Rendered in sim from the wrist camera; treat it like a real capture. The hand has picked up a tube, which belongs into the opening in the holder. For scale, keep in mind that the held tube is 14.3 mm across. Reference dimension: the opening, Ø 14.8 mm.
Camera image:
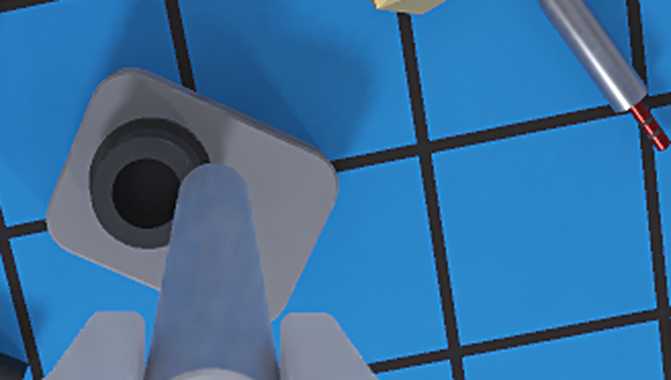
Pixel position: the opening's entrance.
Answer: (147, 193)

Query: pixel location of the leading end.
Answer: (213, 198)

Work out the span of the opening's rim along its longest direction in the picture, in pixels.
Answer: 71

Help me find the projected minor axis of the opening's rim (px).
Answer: 69

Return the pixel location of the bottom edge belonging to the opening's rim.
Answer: (147, 228)

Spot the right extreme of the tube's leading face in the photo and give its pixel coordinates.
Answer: (249, 198)

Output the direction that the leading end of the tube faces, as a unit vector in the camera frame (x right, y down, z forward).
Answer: [0.01, -0.28, 0.96]

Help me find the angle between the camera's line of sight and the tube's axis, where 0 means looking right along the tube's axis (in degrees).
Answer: 9.3

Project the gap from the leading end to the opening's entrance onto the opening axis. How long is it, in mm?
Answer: Unclear from nearly end-on: roughly 0 to 16 mm. A side view would settle it.

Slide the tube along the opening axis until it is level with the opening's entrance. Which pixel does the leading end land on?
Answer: (213, 191)

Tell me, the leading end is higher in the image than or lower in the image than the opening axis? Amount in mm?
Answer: 0.5 mm higher

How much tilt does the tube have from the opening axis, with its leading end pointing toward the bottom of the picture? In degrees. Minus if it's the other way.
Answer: 0.1
